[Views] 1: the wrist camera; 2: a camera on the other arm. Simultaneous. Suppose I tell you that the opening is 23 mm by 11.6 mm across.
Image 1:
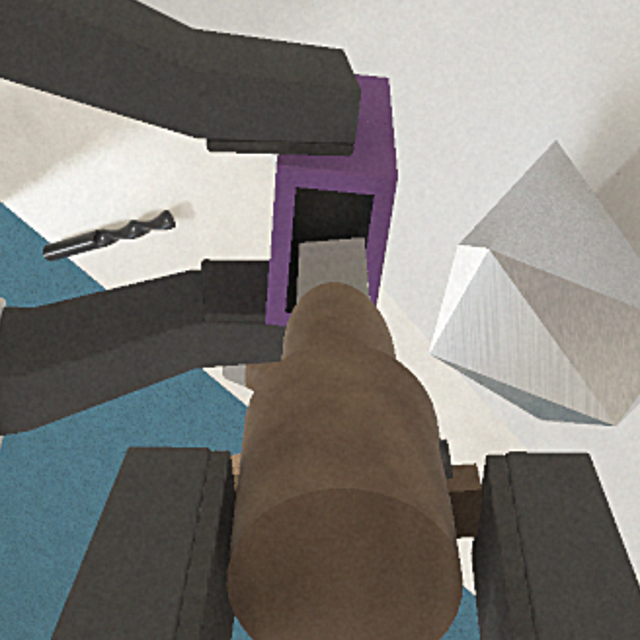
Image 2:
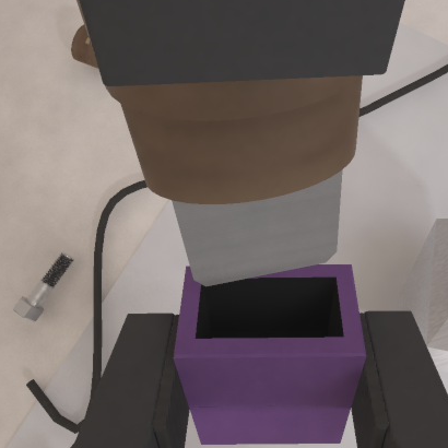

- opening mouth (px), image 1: (327, 256)
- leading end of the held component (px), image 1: (338, 293)
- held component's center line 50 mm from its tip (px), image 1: (345, 575)
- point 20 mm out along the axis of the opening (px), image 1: (324, 337)
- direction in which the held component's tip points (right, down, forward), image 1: [-0.02, -0.58, 0.81]
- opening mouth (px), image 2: (269, 306)
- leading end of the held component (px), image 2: (261, 254)
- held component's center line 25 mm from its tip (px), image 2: (246, 107)
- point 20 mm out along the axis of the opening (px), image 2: (268, 221)
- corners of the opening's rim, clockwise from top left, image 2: (201, 278), (336, 277), (344, 337), (195, 338)
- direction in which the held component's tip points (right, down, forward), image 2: [0.06, 0.69, 0.72]
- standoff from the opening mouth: 11.0 mm
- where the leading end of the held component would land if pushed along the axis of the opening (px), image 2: (262, 297)
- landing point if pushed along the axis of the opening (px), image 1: (339, 252)

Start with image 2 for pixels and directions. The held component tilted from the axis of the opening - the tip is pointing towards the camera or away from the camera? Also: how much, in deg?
towards, 1.1 deg

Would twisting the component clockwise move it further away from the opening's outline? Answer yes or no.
No

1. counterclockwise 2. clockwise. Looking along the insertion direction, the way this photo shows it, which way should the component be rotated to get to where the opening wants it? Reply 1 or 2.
2

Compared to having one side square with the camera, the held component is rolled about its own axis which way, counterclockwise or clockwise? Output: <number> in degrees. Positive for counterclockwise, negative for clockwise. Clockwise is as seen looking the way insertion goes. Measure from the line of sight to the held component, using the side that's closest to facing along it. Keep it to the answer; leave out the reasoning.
6.6

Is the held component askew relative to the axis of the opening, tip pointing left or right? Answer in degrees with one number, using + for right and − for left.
2.8

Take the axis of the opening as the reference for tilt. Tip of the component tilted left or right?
Right

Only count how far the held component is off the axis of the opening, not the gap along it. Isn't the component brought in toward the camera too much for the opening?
No

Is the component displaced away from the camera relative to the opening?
Yes

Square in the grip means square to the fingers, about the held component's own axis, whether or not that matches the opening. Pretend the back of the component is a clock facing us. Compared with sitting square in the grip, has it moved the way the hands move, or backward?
It has moved backward, 5.0°.

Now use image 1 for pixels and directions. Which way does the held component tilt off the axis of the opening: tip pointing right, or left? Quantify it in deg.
left, 1.3 deg
